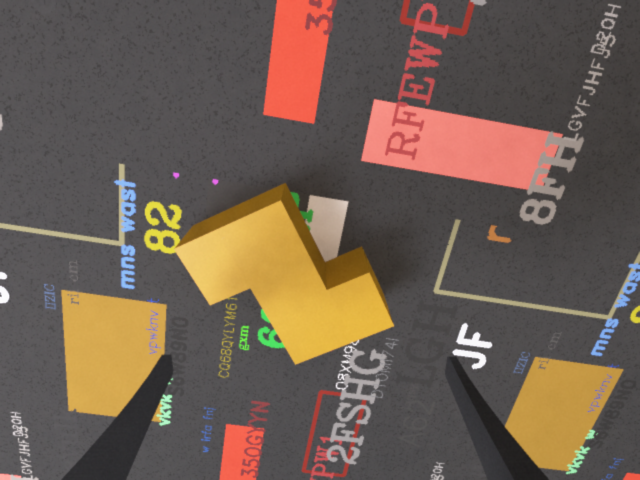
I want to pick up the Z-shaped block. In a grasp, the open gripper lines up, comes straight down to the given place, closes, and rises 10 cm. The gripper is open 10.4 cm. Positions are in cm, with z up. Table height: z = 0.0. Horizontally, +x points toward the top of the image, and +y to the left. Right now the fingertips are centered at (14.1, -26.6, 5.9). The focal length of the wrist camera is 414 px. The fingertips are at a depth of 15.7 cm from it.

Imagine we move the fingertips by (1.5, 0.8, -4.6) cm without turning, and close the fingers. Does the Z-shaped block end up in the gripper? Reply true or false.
true

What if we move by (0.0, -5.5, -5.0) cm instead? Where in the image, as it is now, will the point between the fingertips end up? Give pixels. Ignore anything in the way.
(422, 297)

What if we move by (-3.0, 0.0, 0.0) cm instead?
(310, 424)
